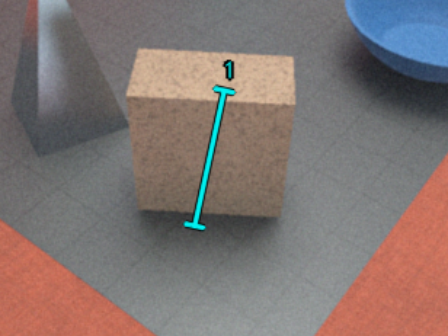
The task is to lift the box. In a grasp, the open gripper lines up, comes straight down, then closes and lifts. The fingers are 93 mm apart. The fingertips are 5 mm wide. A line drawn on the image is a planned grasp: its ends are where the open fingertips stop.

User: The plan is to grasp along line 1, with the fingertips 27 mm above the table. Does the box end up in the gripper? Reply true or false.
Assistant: true
